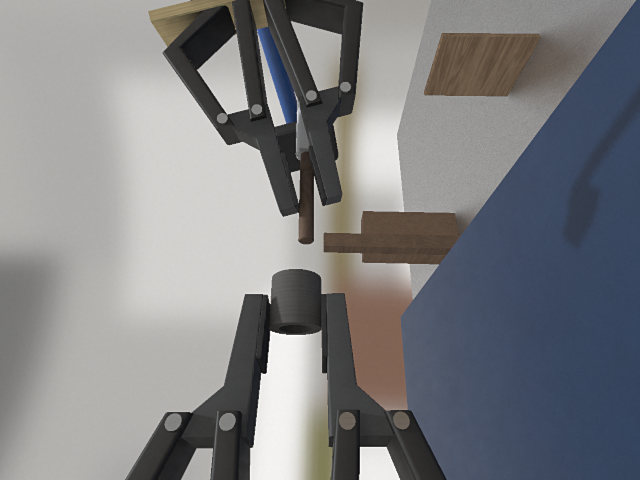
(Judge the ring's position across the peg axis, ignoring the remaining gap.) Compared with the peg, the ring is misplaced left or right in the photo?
Left

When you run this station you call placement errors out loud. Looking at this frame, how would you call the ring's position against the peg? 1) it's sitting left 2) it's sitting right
1

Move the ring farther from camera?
No

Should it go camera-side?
Yes.

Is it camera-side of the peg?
No.
